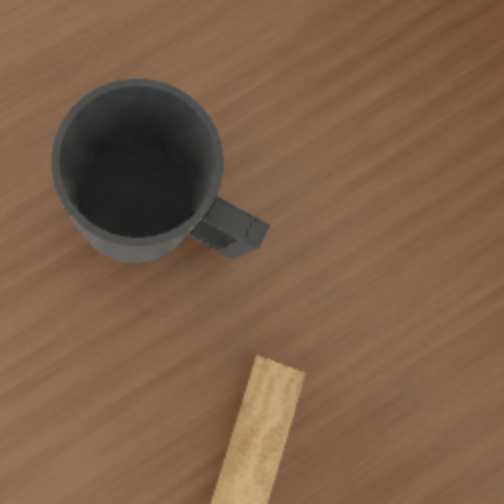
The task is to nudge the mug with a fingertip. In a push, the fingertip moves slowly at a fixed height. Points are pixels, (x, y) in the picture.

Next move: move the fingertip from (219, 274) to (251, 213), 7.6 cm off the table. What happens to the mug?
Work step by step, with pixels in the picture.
In the picture, it goes mostly up.
The center of mass is at (146, 191). Projected to the push's height, it's at (148, 177).
The push's line passes right of the center of mass.
Pushing up, right of the center of mass, turns it counterclockwise.
Answer: It slides, and turns counterclockwise by about 20° (seen from above).
